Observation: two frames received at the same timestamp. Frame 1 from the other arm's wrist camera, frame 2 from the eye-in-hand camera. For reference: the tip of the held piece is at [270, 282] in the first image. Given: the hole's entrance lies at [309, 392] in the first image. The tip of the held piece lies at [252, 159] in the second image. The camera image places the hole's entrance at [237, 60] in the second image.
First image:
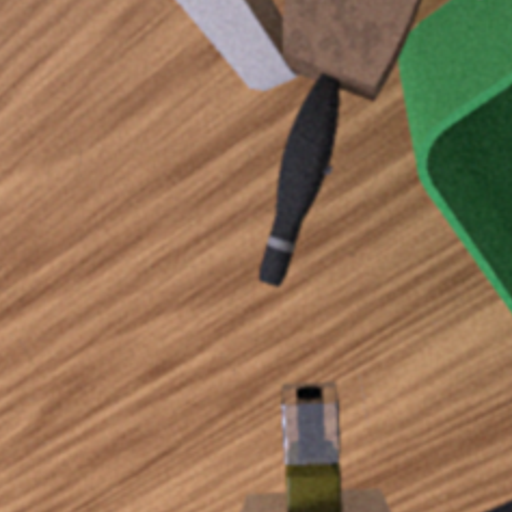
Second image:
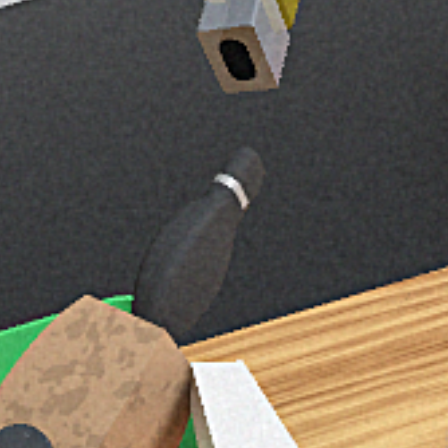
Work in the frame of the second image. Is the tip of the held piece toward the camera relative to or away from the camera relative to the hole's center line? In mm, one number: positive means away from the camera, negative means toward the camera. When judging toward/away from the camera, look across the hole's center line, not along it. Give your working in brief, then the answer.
The second image: leading end at [252, 159], hole at [237, 60]
The first image: leading end at [270, 282], hole at [309, 392]
Let g be the gap along the axis, d the offset away from the second image's camera, and s the offset to the right in the second image
s ≈ 4.7 mm
In the second image it looks 10.4 mm out along the axis: 0.77 g + 0.64 d - 0.01 s = 10.4
In the first image it looks 14.1 mm out along the axis: 0.97 g + 0.23 d + 0.11 s = 14.1
Solving: g = 14.2 mm, d = -0.7 mm
So: -0.7
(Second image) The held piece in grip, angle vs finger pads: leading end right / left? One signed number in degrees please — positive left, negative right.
-33
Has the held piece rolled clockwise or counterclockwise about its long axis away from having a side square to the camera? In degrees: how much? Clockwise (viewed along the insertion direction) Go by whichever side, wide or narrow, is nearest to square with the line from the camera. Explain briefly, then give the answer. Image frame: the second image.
Across its leading end, its midline runs from [243, 156] to [261, 162]
Square to the camera, that would run from [243, 153] to [261, 165]
So it's rolled about 30° counterclockwise
So: Counterclockwise, 30°
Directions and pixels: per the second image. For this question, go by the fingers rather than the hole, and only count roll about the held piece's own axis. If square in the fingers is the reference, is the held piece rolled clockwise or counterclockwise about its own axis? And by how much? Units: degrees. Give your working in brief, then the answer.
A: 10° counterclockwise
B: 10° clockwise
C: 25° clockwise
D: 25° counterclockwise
Across its leading end, its midline runs from [243, 156] to [261, 162]
Square in the fingers, that would run from [242, 154] to [262, 165]
So it's rolled about 25° counterclockwise
So: D
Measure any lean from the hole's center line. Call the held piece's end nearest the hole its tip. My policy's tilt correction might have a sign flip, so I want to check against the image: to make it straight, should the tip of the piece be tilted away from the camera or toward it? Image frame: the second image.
The tip should be tilted away from the camera.
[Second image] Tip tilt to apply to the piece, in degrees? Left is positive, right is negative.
+16°
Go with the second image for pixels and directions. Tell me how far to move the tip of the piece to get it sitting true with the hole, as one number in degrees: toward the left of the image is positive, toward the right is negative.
16°
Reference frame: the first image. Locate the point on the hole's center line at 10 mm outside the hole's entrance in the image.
[306, 316]
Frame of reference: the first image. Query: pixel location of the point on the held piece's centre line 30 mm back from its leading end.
[344, 34]
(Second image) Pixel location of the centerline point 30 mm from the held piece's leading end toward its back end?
[121, 372]
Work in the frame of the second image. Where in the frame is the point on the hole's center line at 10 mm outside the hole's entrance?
[220, 125]
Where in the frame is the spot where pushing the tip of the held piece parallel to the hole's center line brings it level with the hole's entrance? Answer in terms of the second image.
[275, 65]
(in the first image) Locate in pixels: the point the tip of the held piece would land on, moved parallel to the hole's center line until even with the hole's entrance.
[276, 391]
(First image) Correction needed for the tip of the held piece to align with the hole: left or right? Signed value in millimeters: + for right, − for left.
4.4
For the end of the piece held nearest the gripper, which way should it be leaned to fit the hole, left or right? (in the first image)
left
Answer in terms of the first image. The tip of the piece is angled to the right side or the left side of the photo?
It is angled to the left side.
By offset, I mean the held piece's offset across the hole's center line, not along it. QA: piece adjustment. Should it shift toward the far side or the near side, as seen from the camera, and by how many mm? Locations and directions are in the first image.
Near side, 1.7 mm
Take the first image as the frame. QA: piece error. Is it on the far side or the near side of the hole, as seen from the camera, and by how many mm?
Far side, 1.7 mm
